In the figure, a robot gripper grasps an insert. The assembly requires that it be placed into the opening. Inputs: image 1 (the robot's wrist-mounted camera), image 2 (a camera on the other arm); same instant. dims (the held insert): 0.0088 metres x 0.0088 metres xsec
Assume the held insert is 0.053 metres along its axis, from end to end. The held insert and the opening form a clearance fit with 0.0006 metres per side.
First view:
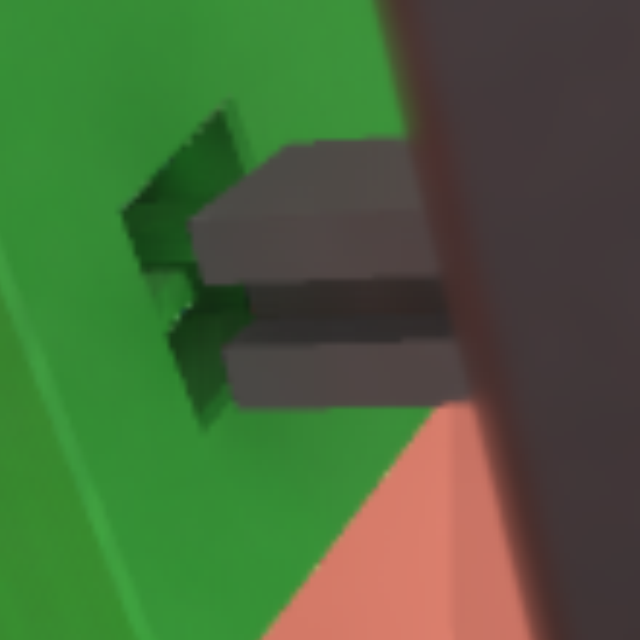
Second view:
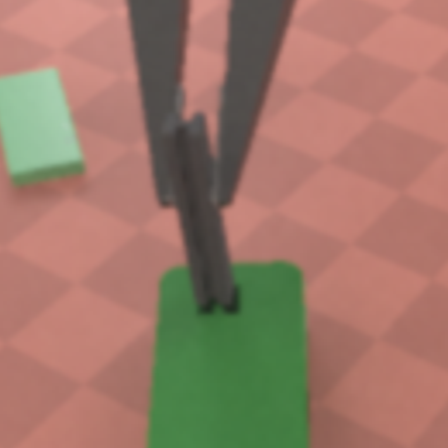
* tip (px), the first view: (255, 275)
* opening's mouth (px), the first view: (217, 261)
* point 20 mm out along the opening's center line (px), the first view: (626, 216)
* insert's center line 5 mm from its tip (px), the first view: (353, 270)
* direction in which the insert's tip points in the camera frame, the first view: [-0.89, 0.08, 0.45]
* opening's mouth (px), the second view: (218, 299)
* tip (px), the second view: (215, 294)
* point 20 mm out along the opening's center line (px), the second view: (210, 241)
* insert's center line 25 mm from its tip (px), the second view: (200, 217)
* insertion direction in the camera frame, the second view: [-0.02, 0.68, 0.73]
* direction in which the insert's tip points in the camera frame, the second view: [0.02, 0.71, 0.70]
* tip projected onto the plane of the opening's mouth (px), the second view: (215, 299)
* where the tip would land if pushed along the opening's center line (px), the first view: (221, 278)
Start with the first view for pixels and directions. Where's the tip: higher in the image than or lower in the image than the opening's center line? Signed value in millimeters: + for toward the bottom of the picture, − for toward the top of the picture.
+1
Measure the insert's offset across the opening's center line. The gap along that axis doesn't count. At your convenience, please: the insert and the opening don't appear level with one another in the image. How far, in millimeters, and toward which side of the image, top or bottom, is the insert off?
Toward the bottom, 1 mm
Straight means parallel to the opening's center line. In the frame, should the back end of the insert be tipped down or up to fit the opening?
up
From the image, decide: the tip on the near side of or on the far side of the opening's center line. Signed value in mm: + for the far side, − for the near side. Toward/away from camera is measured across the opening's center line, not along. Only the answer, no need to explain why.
0
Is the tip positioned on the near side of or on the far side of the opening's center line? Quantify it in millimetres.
0 mm
